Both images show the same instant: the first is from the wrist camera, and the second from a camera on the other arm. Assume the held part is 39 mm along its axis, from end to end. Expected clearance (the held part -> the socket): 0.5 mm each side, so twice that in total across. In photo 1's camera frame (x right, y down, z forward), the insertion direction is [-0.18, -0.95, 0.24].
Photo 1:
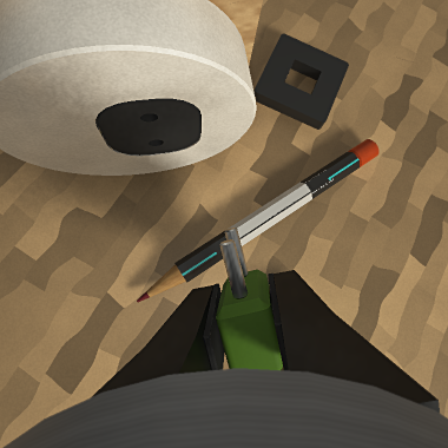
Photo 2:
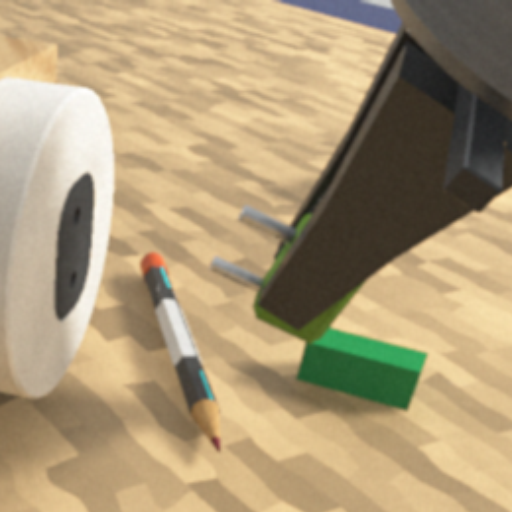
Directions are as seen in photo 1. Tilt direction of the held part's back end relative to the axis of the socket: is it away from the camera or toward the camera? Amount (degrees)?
19 degrees away
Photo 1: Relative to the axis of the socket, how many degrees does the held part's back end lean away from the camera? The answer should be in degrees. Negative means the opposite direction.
19
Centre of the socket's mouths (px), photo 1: (152, 131)
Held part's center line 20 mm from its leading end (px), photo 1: (244, 295)
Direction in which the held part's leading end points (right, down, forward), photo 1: [-0.24, -0.97, -0.10]
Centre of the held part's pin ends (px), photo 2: (225, 237)
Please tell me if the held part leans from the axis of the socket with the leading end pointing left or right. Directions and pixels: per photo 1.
Left
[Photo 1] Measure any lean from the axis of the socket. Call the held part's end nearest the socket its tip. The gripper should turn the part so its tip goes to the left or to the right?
So the tip goes to the right.
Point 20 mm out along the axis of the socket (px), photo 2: (142, 261)
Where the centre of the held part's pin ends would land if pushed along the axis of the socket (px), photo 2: (97, 214)
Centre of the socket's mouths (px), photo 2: (75, 248)
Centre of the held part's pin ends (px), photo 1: (228, 234)
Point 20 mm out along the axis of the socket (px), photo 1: (160, 188)
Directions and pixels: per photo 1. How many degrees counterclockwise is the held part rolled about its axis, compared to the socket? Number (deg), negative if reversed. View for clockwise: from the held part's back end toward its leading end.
12
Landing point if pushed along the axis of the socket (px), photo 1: (209, 120)
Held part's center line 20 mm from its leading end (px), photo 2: (287, 267)
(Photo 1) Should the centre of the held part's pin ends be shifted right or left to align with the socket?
Left
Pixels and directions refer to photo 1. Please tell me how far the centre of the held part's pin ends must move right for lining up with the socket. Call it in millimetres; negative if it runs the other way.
-18.9
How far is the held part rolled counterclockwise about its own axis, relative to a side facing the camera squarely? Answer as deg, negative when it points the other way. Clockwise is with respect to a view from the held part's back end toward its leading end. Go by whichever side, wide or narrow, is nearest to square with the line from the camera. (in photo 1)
6
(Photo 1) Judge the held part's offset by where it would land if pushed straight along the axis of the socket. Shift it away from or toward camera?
Away
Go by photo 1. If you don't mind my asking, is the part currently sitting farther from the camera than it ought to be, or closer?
closer
